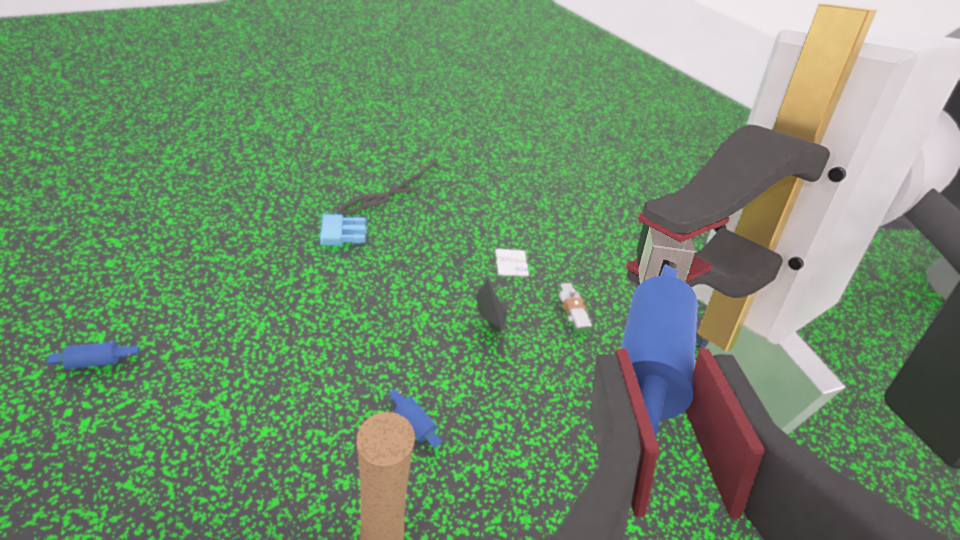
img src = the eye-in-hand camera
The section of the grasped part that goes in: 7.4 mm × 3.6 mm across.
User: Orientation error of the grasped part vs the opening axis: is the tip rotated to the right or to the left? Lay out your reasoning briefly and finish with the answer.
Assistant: Tip at (667, 277)
30 mm back along its center line: (655, 363)
If it were straight, that would be at (683, 361)
The difference has a component of 28.0 px to the left
At about 5.34 px/mm, that's 28.0 / 5.34 = 5.2 mm
Its tail end leans asin(5.2 / 30) = 10° that way, so its tip points to the right
Answer: Right
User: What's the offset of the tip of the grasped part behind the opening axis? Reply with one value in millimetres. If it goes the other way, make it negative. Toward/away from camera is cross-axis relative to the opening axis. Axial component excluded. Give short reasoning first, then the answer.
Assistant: Tip at (667, 277), opening at (667, 271)
Gap along the axis ≈ 15.3 mm
Pushed straight in, it lands at (661, 246)
Its miss has a component of 25.9 px toward the viewer
Scale that way ≈ 3.13 px/mm
Offset = 25.9 / 3.13 = 8.3 mm
Answer: -8.3
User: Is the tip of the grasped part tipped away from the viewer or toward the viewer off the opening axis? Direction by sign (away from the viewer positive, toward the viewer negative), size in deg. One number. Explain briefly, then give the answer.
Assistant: If it were straight, the grasped part would be seen about 34° from end-on
It's seen about 35° from end-on
Its tail end leans 35 - 34 = 1° away from the viewer, so its tip points toward the viewer
Answer: -1
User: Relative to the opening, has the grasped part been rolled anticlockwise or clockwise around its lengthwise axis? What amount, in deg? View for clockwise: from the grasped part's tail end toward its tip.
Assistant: Clockwise, 3°
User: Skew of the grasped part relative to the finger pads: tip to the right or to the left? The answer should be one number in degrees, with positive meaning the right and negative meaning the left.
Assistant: 19
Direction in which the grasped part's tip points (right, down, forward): [0.35, -0.55, 0.76]
